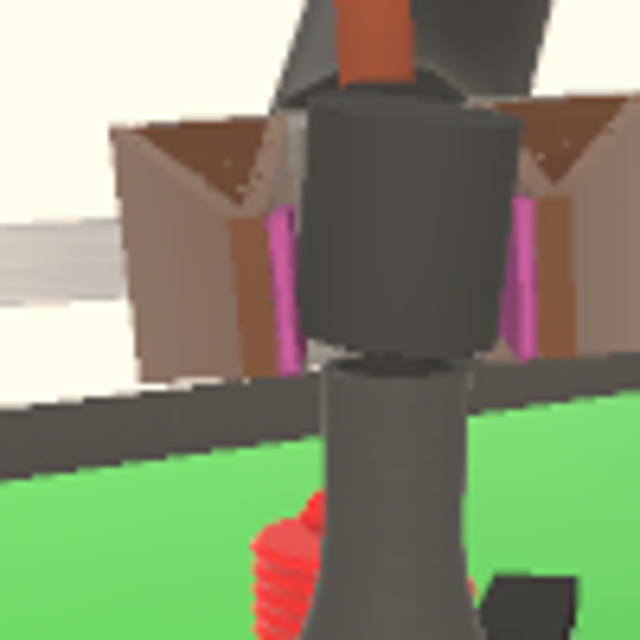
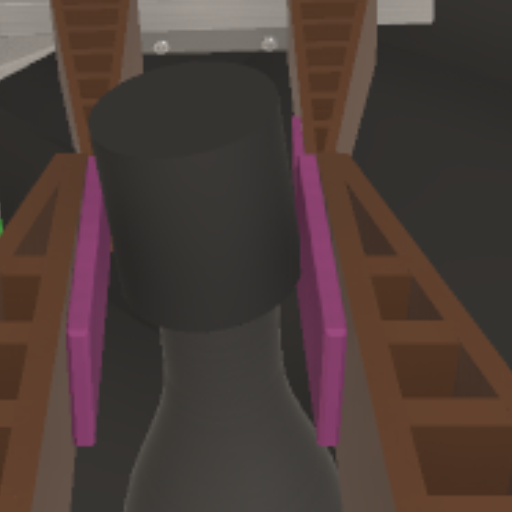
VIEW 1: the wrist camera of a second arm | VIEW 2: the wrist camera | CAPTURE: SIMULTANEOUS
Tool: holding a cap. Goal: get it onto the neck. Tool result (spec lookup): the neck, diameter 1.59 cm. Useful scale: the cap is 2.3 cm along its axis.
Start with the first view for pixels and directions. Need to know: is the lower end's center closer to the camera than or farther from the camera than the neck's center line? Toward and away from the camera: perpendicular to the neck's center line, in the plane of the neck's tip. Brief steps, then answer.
The first view: lower end at (395,334), neck at (395,365)
The second view: lower end at (212,270), neck at (213,250)
Let g be the gap along the axis, d the offset away from the first view's camera, and s the offset to the right in the first view
s ≈ 0.0 mm
In the first view it looks 3.3 mm out along the axis: 0.98 g + 0.17 d = 3.3
In the second view it looks -2.3 mm out along the axis: 0.78 g - 0.63 d + 0.04 s = -2.3
Solving: g = 2.3 mm, d = 6.4 mm
Answer: Farther

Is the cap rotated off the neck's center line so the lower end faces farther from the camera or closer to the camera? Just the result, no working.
Farther

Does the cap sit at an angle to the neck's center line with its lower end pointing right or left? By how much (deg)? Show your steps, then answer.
Lower end at (395,334)
20 mm back along its center line: (413,138)
If it were straight, that would be at (397,136)
The difference has a component of 15.6 px right
At about 9.6 px/mm, that's 15.6 / 9.6 = 1.6 mm
Its top leans asin(1.6 / 20) = 5° that way, so its lower end points left
Answer: Left, 5°
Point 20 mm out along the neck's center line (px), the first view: (397,164)
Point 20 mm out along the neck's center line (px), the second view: (202,117)
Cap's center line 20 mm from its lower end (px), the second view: (186,126)
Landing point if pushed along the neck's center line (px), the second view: (213,284)
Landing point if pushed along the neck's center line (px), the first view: (395,355)
